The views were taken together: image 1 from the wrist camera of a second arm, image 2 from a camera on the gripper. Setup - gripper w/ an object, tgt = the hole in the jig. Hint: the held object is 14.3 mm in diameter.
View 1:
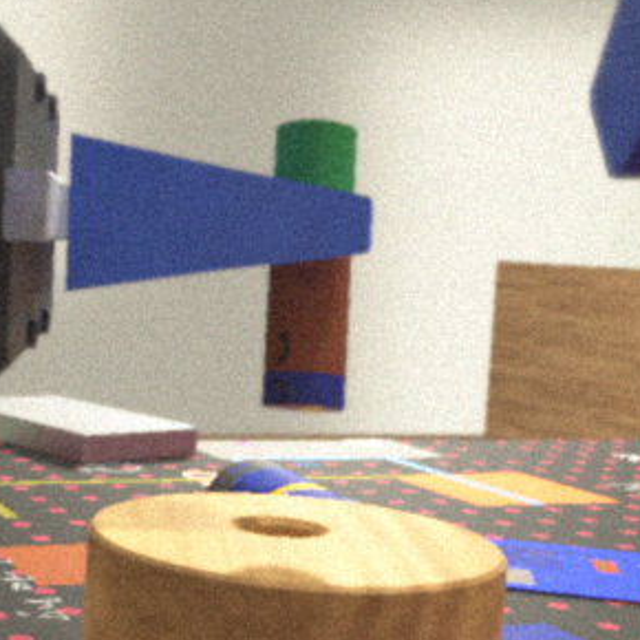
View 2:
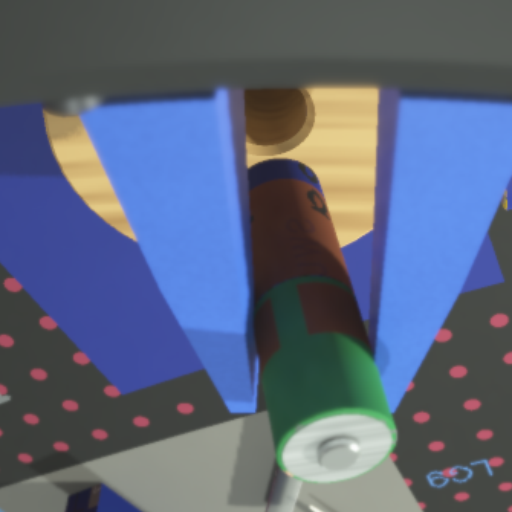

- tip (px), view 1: [302, 409]
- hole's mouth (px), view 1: [280, 526]
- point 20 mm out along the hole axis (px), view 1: [287, 411]
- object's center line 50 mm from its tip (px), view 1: [316, 128]
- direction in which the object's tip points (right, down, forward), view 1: [-0.07, 0.99, -0.13]
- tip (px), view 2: [275, 194]
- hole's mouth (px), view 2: [263, 114]
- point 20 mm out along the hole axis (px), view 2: [257, 179]
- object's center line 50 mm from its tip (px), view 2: [337, 450]
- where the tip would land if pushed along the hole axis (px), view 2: [279, 128]
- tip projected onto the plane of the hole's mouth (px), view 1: [295, 524]
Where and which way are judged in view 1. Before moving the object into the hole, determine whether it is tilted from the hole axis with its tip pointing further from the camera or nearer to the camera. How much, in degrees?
nearer, 10°
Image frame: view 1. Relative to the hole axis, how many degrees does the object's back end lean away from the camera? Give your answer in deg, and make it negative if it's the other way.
10
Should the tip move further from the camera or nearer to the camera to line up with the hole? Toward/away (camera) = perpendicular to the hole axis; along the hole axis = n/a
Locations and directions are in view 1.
nearer
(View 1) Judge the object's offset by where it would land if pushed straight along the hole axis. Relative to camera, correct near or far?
Near
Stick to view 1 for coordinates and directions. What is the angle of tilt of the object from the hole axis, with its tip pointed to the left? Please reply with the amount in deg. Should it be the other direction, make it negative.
-1
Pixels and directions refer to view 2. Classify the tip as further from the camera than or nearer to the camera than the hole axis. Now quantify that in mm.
further, 3 mm
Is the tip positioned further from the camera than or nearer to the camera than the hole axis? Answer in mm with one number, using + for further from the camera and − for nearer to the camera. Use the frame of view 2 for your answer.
3
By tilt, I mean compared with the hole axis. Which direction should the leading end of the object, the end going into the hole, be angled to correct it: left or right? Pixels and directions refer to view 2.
right
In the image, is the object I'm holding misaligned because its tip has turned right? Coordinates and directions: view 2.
No
